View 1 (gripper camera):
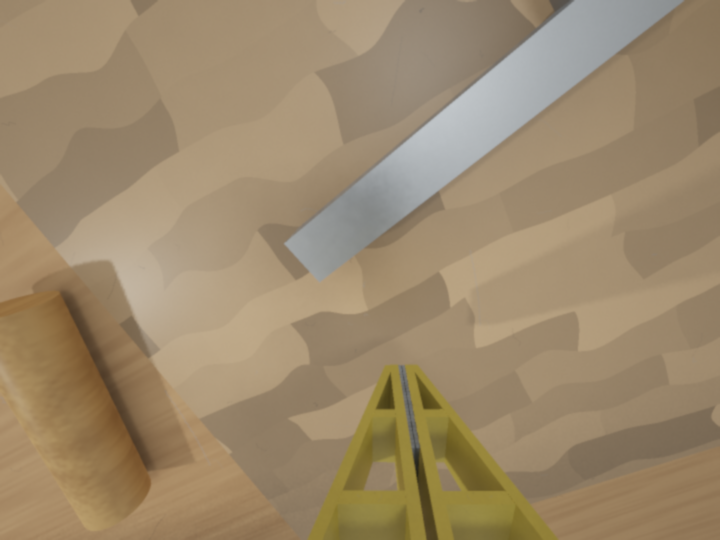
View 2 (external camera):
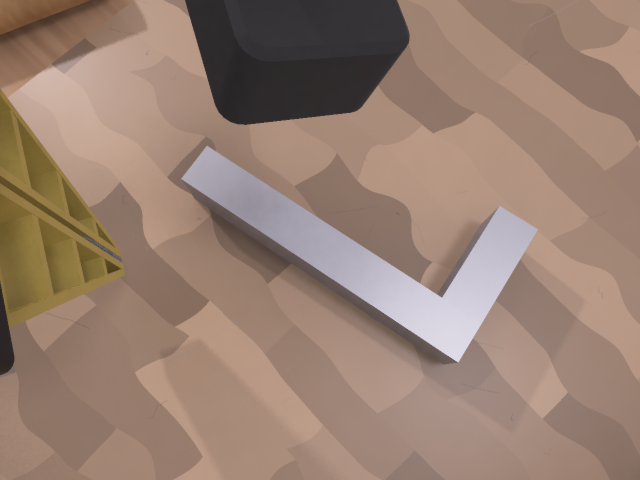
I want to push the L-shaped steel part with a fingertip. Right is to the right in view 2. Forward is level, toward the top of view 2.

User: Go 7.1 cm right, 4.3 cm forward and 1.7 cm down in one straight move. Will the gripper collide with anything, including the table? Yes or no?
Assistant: Yes
